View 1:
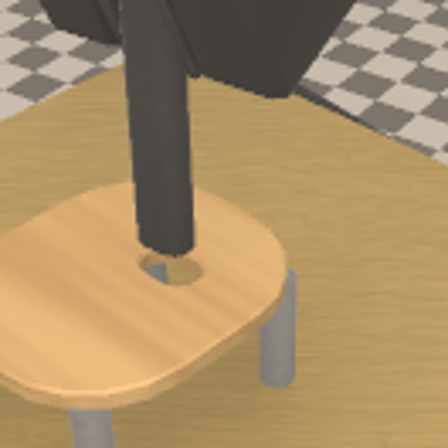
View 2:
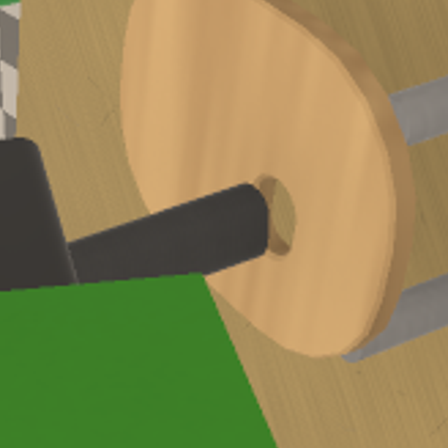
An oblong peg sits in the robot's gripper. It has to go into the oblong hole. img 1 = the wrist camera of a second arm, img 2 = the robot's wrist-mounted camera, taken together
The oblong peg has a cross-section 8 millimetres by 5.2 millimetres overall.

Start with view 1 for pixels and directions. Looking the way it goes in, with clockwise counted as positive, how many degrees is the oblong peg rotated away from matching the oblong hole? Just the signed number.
-8.7

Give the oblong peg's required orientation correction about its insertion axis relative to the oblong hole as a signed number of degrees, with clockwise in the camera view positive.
8.7°

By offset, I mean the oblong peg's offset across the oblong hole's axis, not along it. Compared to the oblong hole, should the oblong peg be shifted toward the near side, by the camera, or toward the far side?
Toward the near side, 1.2 mm.

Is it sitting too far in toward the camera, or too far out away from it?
Too far out away from it

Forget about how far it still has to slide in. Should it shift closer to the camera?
Yes
